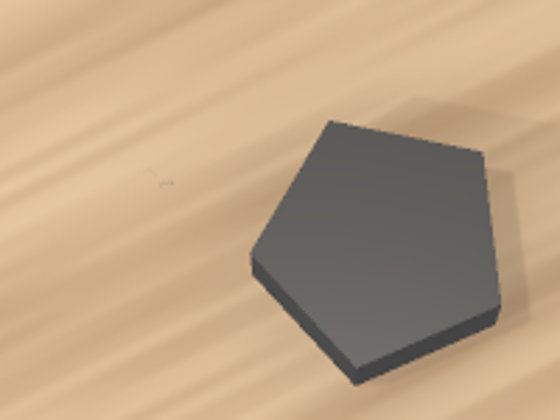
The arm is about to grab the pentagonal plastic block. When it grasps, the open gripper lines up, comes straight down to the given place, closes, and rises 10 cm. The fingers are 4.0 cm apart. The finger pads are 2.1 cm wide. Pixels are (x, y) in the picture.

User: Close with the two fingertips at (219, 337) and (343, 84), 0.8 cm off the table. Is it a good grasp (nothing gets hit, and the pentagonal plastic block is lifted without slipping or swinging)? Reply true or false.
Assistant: true
